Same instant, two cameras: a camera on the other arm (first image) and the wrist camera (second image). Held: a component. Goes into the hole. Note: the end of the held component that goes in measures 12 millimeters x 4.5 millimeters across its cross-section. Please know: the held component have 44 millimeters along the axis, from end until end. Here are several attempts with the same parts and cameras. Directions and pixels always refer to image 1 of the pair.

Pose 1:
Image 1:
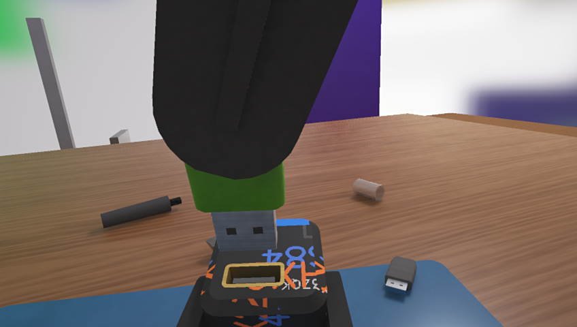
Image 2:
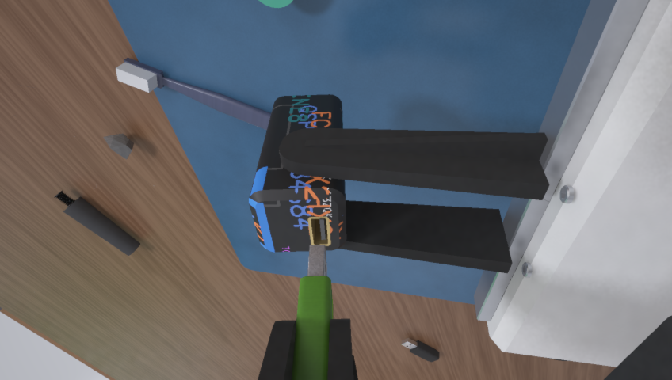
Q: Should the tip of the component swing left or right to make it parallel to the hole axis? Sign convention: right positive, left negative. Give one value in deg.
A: 0
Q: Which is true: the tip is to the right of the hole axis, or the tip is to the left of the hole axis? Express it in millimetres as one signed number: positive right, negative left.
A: 0.0
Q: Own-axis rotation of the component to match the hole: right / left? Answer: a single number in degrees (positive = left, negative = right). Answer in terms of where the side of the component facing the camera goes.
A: 0
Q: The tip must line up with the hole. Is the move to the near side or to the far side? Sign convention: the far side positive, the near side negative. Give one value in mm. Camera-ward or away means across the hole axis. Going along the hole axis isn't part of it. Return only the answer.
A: 0.0
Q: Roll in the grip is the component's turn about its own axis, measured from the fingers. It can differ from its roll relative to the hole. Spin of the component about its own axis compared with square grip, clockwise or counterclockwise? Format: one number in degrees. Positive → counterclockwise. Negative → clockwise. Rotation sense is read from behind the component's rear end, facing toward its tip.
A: 0
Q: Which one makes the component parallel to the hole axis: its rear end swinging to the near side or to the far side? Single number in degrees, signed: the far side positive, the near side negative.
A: 0

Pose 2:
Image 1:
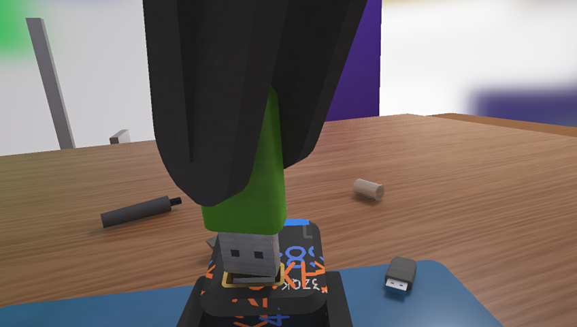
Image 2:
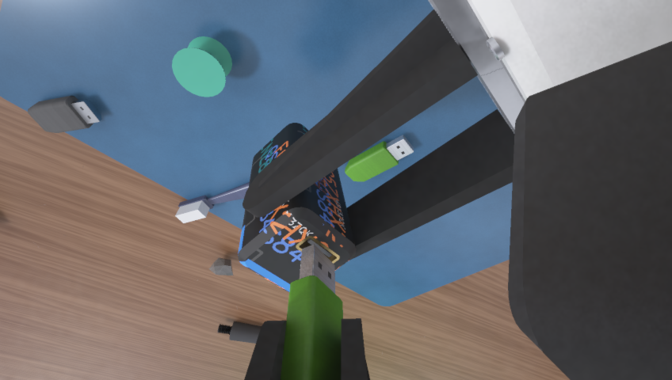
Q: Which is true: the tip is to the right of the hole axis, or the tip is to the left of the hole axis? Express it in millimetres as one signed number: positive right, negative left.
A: 0.0
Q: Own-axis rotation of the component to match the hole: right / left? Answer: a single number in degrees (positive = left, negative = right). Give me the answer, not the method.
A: -11
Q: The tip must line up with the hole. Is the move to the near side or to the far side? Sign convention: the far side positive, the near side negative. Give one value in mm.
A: 0.1
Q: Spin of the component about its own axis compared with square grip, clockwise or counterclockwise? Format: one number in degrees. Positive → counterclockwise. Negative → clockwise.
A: 28
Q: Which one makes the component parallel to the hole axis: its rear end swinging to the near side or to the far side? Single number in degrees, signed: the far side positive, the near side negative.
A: -10

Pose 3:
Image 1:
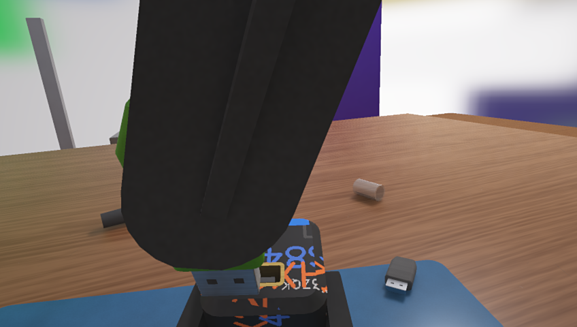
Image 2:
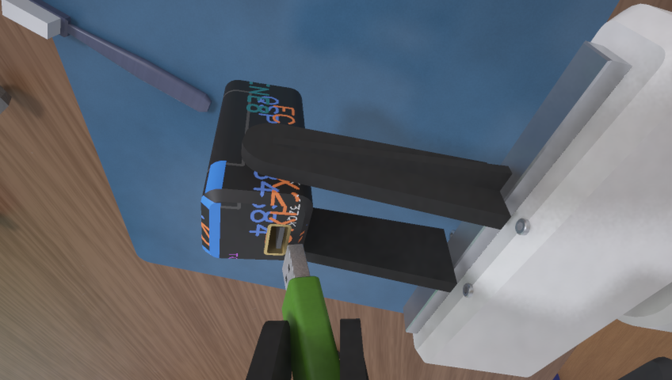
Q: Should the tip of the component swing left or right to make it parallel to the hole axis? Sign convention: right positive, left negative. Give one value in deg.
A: -2
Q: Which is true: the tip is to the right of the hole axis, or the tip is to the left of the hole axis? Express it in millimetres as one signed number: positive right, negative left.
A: -5.1
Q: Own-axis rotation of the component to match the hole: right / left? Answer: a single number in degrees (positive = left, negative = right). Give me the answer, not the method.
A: 0
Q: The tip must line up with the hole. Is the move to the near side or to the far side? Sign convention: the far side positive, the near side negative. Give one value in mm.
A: 3.6
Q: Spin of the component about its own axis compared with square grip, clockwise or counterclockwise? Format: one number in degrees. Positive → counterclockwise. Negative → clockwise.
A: -16
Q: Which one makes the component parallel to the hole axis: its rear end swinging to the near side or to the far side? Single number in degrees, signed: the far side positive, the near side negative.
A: 7

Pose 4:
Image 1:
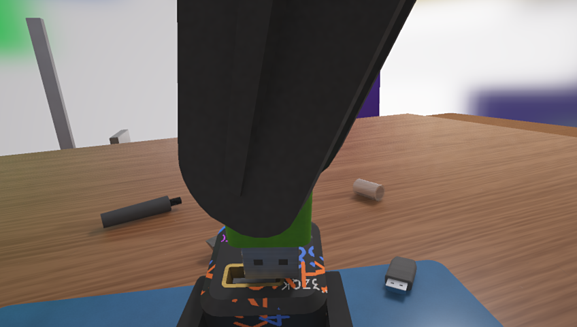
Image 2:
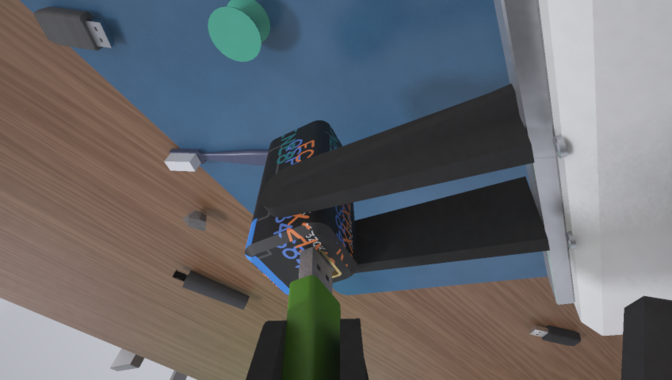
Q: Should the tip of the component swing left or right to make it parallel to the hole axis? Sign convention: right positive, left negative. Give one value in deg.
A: 2
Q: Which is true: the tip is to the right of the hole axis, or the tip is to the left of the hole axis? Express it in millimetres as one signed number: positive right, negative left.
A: 4.2
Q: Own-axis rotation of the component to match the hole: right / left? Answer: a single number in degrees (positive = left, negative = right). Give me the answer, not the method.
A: 0
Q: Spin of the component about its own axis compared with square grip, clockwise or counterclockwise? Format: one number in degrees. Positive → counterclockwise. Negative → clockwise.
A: 25
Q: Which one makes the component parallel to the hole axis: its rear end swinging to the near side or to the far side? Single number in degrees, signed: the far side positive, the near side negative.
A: 2

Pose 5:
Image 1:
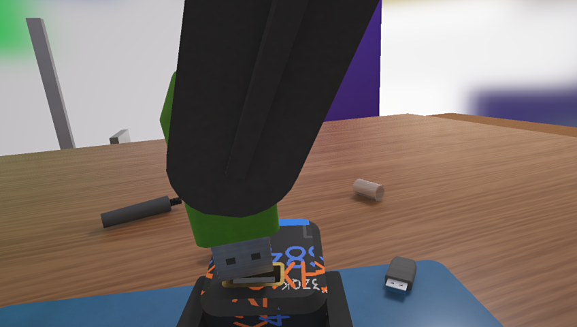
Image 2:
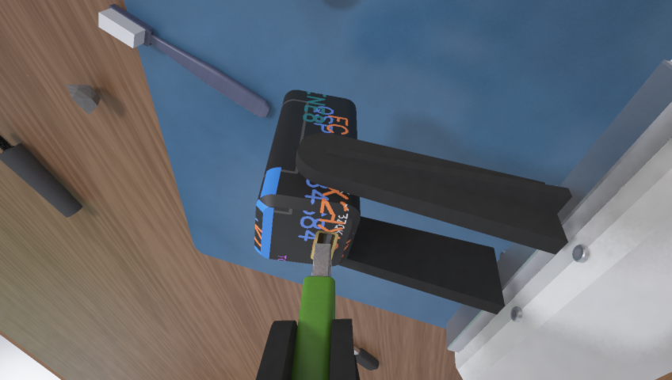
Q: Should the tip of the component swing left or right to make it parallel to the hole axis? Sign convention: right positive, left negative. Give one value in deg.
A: -1
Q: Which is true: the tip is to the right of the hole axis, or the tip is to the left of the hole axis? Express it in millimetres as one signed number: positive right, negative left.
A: -1.5
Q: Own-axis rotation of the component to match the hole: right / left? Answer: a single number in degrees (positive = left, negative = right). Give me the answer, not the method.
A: 11
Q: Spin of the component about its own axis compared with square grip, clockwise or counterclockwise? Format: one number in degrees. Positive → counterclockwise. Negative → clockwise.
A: -1
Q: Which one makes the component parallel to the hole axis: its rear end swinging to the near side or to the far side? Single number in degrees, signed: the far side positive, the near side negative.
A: -2
